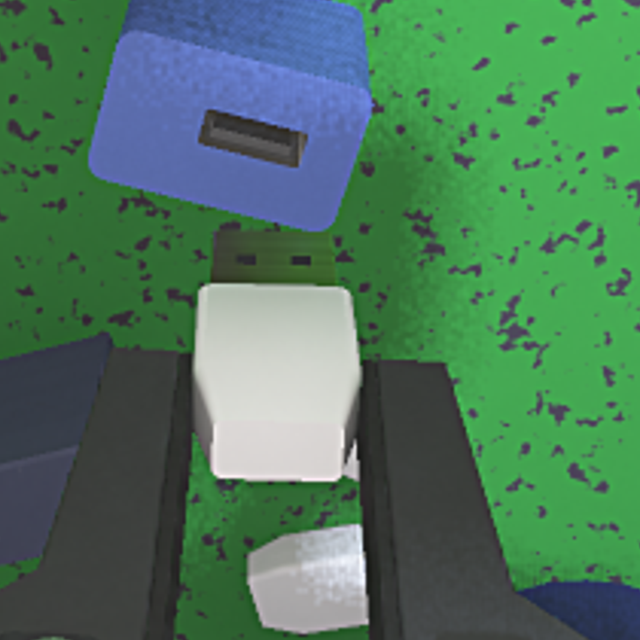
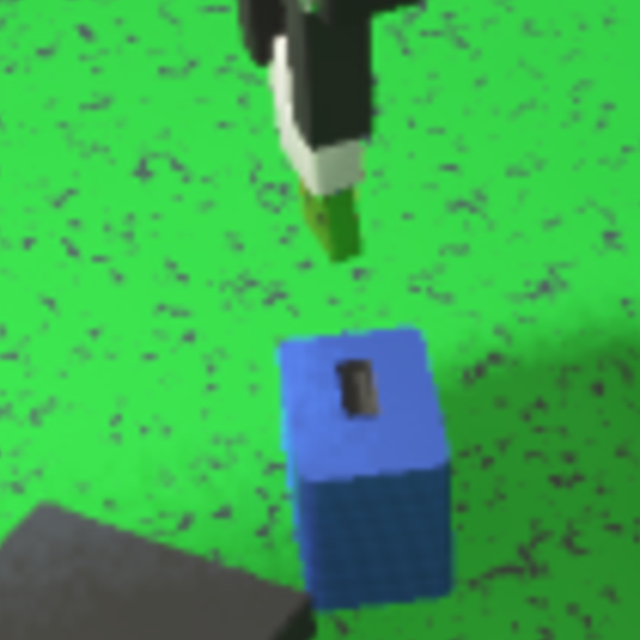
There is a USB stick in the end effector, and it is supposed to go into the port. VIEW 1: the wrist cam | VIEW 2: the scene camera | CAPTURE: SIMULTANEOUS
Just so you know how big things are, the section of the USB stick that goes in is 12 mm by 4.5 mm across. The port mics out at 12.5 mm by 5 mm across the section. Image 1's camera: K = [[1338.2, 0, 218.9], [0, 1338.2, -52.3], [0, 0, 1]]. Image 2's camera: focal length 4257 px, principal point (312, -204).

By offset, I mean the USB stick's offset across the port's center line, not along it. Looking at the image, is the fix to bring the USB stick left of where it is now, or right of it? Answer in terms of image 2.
The fix is to bring it right.
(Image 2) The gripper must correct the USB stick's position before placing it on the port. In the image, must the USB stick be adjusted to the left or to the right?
To the right
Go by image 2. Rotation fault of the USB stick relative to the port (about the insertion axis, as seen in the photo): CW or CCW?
CCW
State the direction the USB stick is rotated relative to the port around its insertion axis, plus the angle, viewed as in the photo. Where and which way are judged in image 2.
counterclockwise, 14°
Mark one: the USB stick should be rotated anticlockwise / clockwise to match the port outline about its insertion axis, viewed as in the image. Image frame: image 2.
clockwise
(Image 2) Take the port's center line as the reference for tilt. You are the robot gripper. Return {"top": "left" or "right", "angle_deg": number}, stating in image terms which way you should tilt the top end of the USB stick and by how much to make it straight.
{"top": "right", "angle_deg": 4}
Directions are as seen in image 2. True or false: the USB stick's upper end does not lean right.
true
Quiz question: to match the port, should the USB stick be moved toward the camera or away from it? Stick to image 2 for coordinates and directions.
Toward it
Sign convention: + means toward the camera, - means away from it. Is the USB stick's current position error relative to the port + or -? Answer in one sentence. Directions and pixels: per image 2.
The error is -.
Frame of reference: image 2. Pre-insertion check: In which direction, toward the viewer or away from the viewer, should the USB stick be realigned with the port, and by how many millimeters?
Toward the viewer, 2.1 mm
